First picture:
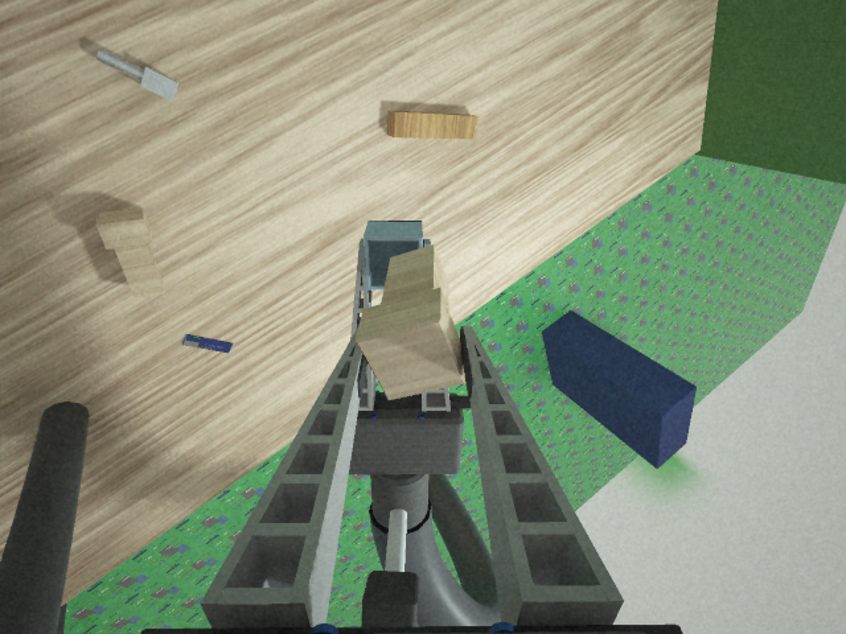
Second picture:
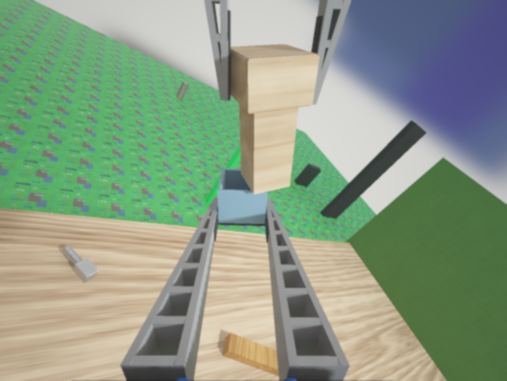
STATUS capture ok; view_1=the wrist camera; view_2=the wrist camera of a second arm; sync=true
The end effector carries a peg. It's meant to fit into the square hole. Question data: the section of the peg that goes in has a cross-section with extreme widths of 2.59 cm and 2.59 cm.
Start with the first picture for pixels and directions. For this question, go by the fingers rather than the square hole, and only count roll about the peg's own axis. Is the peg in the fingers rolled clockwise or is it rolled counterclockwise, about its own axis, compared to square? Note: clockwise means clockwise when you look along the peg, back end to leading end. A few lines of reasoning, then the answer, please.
Across its leading end, its midline runs from (398, 276) to (441, 264)
Square in the fingers, that would run from (397, 269) to (442, 271)
So it's rolled about 20° counterclockwise
Answer: Counterclockwise
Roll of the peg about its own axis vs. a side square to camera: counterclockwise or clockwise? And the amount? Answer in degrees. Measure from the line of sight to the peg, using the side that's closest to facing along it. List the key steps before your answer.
Across its leading end, its midline runs from (398, 276) to (441, 264)
Square to the camera, that would run from (397, 268) to (442, 272)
So it's rolled about 23° counterclockwise
Answer: Counterclockwise, 23°
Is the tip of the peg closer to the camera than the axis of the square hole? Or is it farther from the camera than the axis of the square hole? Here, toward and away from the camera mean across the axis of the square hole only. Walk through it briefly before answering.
The first picture: leading end at (419, 270), square hole at (393, 264)
The second picture: leading end at (264, 179), square hole at (243, 179)
Let g be the gap along the axis, d the offset away from the first picture's camera, and s the offset to the right in the first picture
s ≈ 15.0 mm
In the first picture it looks 1.6 mm out along the axis: 0.4 g + 0.91 d - 0.07 s = 1.6
In the second picture it looks 0.2 mm out along the axis: 0.86 g - 0.5 d - 0.03 s = 0.2
Solving: g = 2.0 mm, d = 2.1 mm
Answer: Farther
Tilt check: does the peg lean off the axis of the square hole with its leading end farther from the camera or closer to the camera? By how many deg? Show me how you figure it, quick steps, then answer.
Leading end at (419, 270)
50 mm back along its center line: (415, 322)
If it were straight, that would be at (420, 314)
The difference has a component of 7.9 px farther from the camera
At about 1.83 px/mm, that's 7.9 / 1.83 = 4.3 mm
Its back end leans asin(4.3 / 50) = 5° that way, so its leading end points closer to the camera
Answer: Closer, 5°
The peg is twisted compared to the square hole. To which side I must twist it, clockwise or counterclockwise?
Clockwise
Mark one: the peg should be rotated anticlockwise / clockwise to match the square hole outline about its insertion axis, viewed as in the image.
clockwise
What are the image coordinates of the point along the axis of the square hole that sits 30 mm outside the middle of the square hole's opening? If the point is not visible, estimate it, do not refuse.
(390, 287)
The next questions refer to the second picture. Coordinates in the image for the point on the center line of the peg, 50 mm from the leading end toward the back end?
(267, 108)
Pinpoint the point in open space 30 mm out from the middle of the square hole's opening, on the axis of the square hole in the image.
(244, 138)
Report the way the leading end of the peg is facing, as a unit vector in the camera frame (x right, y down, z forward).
[-0.01, 0.79, 0.61]
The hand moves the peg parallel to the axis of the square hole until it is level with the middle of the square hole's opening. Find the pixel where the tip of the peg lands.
(264, 181)
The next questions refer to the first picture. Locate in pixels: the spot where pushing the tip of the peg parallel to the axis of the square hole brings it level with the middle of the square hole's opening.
(419, 269)
